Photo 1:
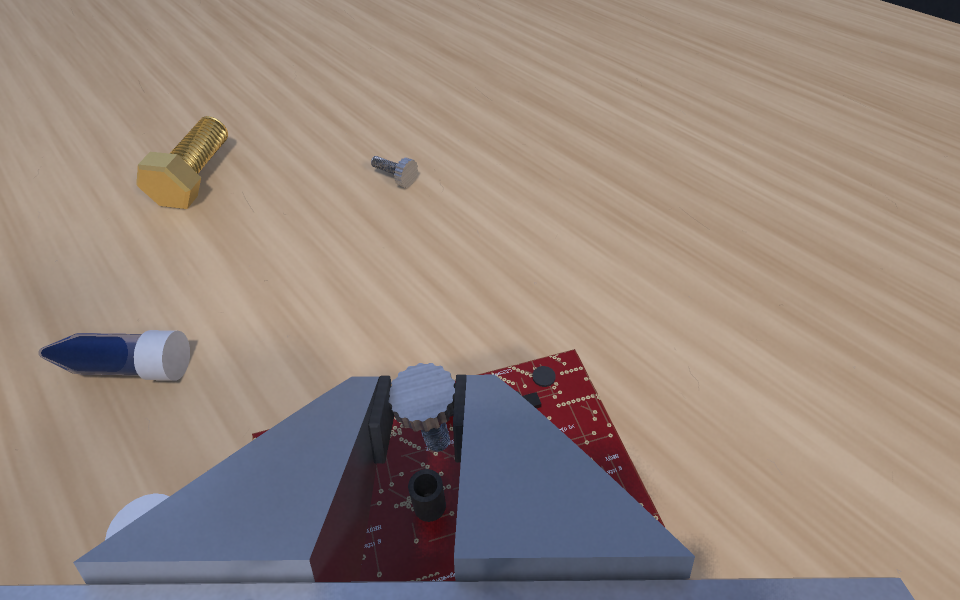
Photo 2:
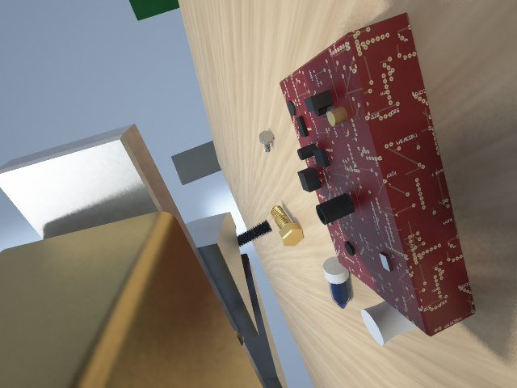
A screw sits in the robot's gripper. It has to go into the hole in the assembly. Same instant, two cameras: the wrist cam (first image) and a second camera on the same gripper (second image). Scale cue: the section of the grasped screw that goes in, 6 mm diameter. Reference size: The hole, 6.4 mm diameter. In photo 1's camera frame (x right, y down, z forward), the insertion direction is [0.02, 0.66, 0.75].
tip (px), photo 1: [438, 441]
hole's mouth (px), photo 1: [425, 485]
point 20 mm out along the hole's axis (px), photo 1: [417, 449]
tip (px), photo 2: [269, 225]
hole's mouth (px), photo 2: [320, 215]
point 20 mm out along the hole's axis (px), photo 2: [278, 233]
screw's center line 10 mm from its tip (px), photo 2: [247, 236]
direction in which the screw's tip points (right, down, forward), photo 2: [0.89, -0.45, 0.10]
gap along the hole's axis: 22.6 mm
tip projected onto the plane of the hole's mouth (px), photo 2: [317, 204]
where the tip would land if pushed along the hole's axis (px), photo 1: [444, 481]
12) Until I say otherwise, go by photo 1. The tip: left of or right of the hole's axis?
right
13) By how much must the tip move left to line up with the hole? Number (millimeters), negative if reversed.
5.2
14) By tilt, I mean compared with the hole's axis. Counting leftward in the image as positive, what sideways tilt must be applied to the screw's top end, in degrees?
-4°
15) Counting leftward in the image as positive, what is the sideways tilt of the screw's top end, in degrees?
4°
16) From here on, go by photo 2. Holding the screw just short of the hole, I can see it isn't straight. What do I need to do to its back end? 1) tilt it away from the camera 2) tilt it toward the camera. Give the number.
2
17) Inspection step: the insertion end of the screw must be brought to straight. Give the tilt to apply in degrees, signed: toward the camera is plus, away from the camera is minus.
-2°
